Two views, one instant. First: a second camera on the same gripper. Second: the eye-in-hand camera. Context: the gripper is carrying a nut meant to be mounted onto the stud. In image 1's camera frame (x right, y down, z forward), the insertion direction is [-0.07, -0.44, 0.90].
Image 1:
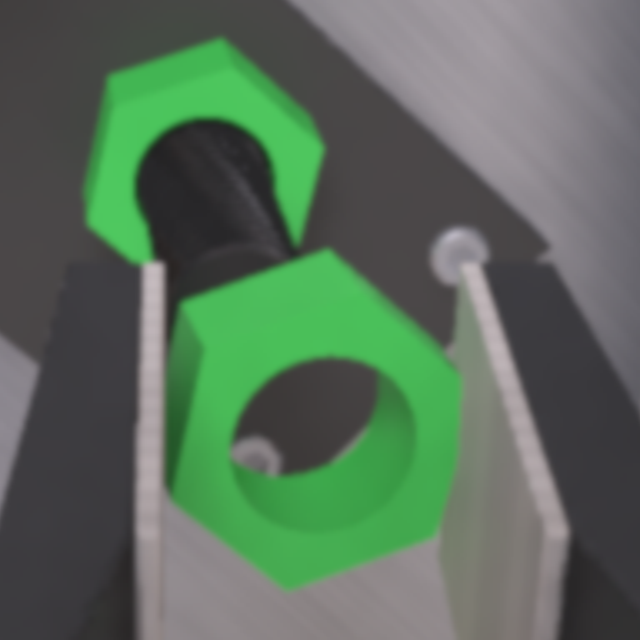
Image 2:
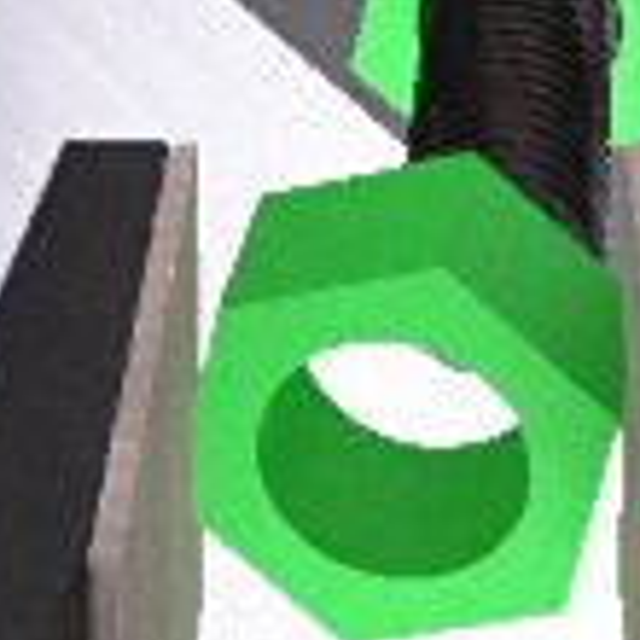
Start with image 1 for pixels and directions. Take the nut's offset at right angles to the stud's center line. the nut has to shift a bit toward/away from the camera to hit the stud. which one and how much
toward, 2.6 mm
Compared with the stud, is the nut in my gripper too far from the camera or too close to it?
It's too far from the camera.
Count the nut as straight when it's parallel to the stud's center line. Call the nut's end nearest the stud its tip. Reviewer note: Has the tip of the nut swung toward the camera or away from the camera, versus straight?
The tip has swung 2° away from the camera.
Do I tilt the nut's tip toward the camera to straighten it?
Yes.
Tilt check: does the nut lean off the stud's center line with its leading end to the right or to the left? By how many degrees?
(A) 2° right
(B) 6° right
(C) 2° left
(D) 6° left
D
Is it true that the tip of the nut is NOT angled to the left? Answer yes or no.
no
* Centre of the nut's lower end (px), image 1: [292, 393]
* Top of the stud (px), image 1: [239, 318]
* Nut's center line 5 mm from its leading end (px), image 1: [310, 423]
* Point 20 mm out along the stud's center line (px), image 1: [275, 458]
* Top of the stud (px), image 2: [495, 286]
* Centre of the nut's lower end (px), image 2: [427, 334]
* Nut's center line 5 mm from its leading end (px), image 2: [407, 408]
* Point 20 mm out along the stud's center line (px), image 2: [470, 564]
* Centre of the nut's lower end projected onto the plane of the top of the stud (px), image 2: [438, 243]
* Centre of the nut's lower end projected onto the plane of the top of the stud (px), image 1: [278, 346]
